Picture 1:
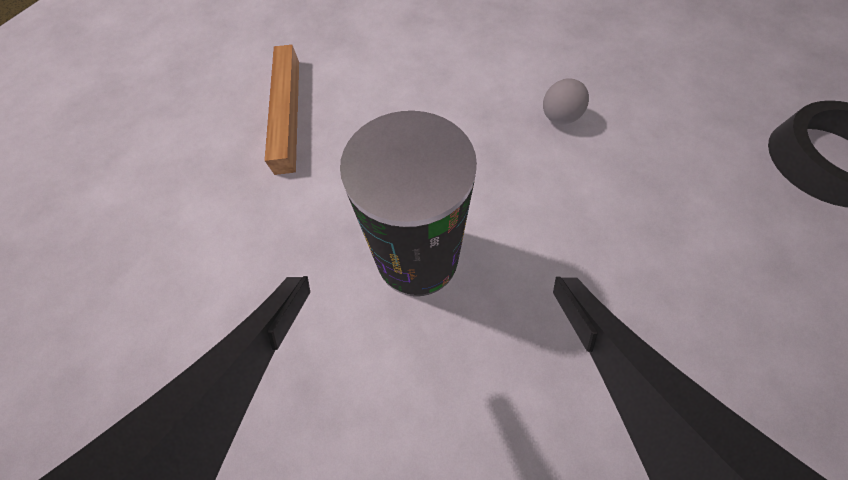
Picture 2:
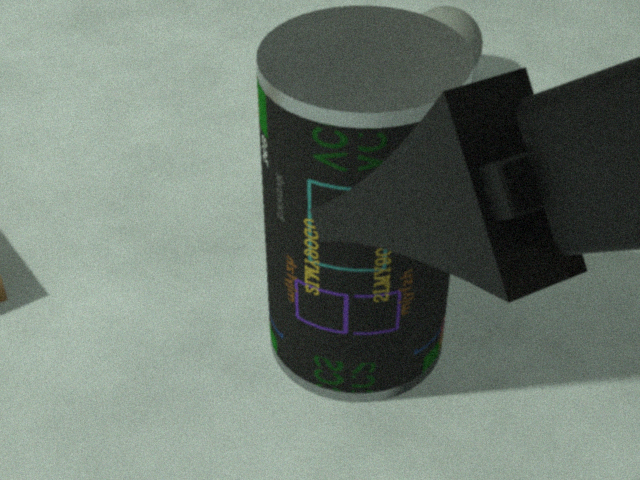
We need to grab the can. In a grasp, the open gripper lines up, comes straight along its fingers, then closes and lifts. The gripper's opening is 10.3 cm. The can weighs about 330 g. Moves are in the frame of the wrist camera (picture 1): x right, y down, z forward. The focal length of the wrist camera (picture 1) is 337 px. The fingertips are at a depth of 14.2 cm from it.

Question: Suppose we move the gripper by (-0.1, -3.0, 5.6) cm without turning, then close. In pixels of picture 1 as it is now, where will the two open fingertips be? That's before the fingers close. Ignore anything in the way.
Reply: (340, 221) and (515, 221)

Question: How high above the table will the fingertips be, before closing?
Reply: 7.8 cm

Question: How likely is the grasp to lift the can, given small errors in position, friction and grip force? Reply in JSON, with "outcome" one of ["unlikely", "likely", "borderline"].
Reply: {"outcome": "likely"}

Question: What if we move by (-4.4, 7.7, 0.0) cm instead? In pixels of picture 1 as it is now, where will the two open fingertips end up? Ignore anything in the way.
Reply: (205, 464) and (448, 467)

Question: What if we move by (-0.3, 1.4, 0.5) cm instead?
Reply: (305, 313) and (541, 314)

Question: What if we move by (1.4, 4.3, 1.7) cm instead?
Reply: (351, 369) and (569, 370)

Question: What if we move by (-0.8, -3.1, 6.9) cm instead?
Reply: (333, 220) and (497, 219)
